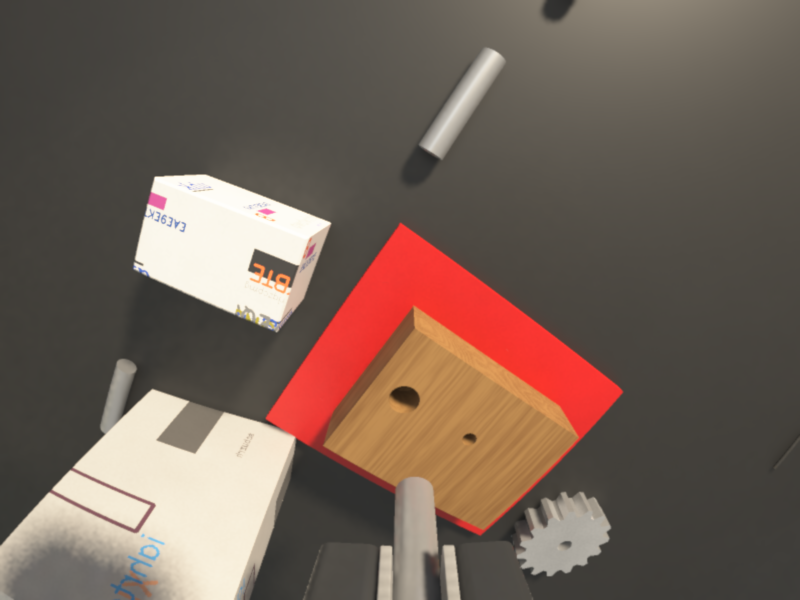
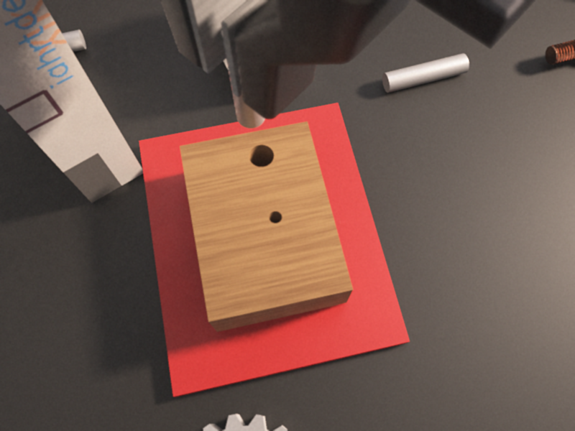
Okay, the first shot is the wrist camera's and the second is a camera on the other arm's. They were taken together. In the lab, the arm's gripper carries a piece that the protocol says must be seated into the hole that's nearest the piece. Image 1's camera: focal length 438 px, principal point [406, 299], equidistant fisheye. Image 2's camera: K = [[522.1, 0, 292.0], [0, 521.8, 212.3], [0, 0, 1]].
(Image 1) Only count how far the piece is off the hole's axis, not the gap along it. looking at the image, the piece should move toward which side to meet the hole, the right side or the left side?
the left side
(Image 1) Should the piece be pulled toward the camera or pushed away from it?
pulled
